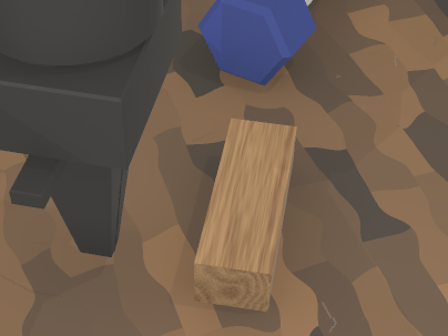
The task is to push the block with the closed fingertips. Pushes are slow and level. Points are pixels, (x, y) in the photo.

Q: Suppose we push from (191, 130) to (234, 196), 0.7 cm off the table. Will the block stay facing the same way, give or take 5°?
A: No
